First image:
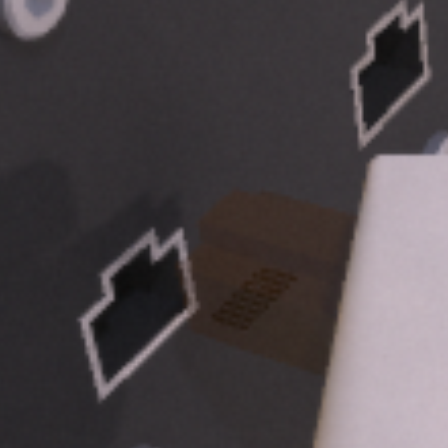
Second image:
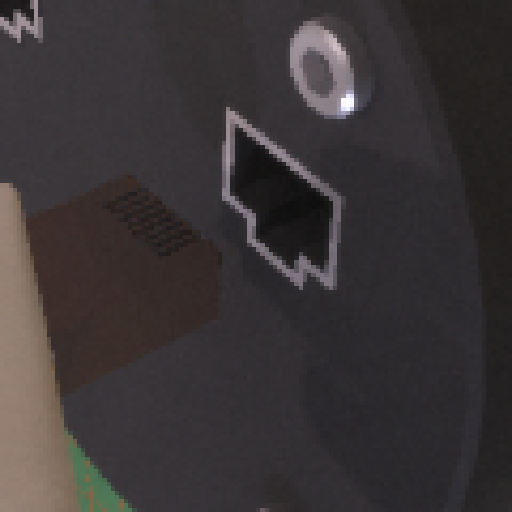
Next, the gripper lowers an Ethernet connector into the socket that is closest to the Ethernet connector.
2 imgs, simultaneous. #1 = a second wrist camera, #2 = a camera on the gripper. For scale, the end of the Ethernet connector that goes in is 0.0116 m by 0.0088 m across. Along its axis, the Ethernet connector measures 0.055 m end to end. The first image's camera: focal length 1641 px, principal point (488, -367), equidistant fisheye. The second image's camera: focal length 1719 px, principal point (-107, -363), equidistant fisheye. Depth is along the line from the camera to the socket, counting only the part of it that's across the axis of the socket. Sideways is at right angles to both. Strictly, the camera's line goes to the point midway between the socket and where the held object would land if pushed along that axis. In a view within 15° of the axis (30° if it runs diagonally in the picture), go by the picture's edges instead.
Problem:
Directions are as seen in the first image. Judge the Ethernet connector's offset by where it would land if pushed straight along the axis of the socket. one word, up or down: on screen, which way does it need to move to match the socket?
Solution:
down
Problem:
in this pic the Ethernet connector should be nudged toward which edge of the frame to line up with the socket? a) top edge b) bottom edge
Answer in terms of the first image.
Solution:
b
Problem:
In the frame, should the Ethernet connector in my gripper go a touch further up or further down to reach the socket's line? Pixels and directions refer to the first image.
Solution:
down
